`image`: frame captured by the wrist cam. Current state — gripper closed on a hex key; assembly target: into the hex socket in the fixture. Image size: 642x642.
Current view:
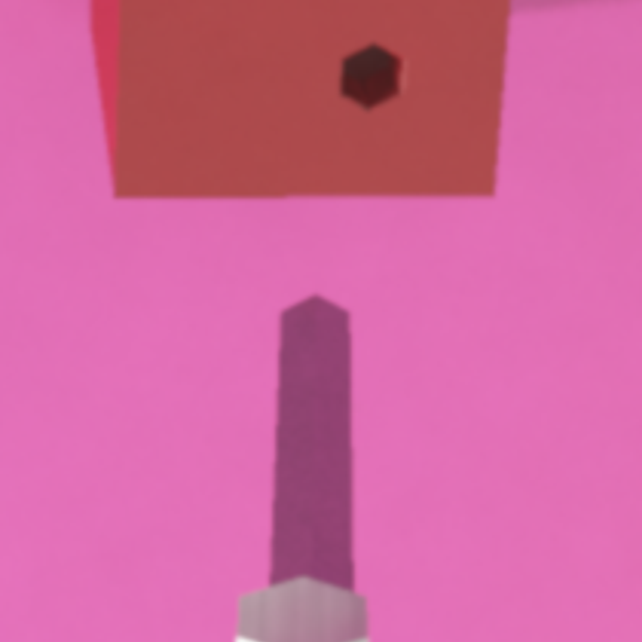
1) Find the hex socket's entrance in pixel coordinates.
(372, 77)

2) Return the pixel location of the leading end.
(315, 327)

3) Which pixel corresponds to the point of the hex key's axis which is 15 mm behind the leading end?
(313, 482)

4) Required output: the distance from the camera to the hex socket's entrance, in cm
16.3 cm

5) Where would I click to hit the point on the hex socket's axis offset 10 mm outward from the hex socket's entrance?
(398, 142)

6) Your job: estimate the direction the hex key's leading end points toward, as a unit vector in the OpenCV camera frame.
[0.01, -0.34, 0.94]

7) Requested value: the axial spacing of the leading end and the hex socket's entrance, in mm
32.2

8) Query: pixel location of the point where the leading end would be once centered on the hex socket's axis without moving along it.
(467, 318)

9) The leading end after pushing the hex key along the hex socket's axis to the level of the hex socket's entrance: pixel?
(247, 83)

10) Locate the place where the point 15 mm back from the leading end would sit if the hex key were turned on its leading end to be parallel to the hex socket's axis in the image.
(358, 483)

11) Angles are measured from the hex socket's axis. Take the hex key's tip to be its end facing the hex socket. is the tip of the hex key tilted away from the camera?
yes
